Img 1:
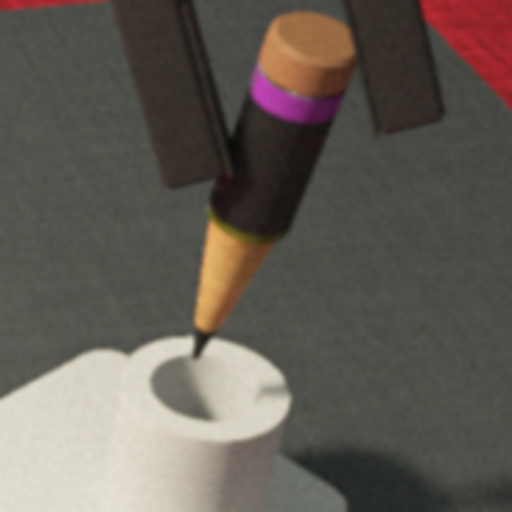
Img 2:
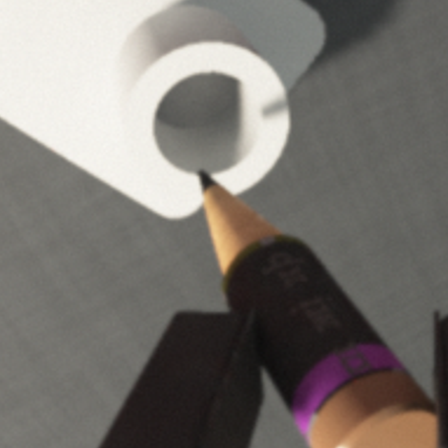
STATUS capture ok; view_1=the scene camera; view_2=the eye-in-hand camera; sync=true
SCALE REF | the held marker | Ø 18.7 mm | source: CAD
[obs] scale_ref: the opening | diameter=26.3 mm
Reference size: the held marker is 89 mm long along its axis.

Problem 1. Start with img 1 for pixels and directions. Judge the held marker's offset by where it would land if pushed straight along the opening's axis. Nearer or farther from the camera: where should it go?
farther

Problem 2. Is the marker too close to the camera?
Yes.

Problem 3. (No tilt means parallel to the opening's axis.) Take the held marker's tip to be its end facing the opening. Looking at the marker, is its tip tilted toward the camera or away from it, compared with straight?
away

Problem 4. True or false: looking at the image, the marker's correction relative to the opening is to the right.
True

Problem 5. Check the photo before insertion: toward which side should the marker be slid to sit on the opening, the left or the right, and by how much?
The right, 3 mm

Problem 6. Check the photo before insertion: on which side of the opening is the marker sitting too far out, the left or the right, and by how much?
The left, 3 mm

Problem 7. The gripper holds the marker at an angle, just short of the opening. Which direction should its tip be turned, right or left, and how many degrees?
Right, 8 degrees

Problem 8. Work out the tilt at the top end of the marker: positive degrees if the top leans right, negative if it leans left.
+8°

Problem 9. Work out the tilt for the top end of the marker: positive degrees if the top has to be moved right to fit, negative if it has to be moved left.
-8°
